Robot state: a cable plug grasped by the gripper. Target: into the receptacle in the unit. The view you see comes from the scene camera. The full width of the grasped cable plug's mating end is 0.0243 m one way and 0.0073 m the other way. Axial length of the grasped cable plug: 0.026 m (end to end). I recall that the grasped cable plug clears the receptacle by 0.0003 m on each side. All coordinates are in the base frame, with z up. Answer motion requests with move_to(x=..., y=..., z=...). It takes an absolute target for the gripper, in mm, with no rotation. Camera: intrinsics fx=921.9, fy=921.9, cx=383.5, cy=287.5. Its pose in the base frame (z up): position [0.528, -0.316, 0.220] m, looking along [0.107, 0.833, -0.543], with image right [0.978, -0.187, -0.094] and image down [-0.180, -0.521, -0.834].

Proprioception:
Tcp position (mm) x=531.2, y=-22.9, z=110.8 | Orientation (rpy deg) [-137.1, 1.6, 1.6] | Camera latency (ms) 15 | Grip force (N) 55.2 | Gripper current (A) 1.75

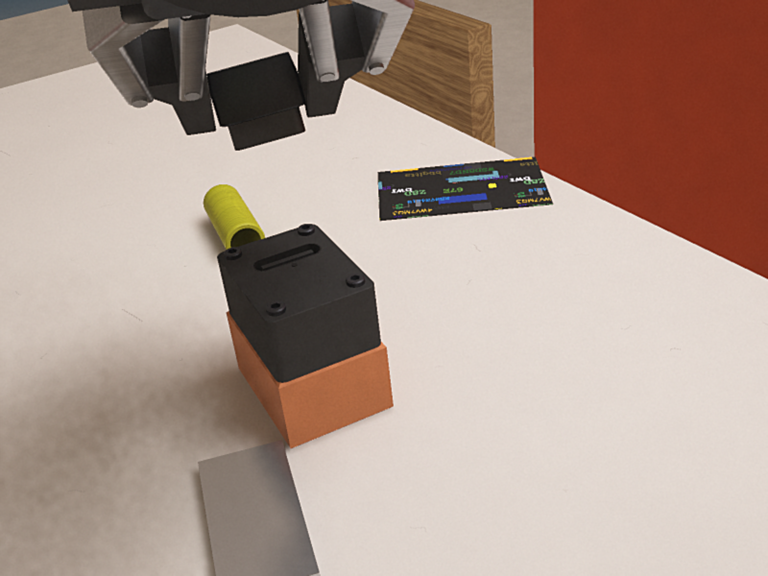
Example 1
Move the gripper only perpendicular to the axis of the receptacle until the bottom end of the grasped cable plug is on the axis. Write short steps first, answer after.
Now at x=531.2, y=-22.9, z=110.8
Move by x=-1.3, y=-0.2, z=0.0
x: 531.2 - 1.3 = 529.9
y: -22.9 - 0.2 = -23.1
z: 110.8 + 0.0 = 110.8
Answer: move_to(x=529.9, y=-23.1, z=110.8)
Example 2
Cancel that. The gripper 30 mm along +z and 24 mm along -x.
move_to(x=507.2, y=-22.9, z=140.8)
